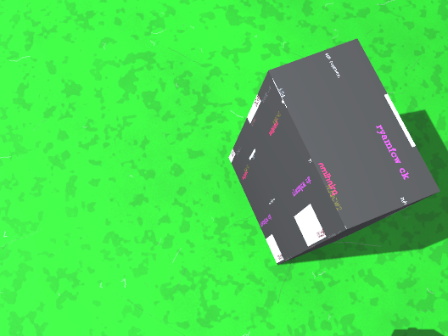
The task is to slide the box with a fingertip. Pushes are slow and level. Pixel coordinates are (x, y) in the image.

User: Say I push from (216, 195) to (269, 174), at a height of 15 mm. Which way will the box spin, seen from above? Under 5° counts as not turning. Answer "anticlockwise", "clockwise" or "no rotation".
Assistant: clockwise
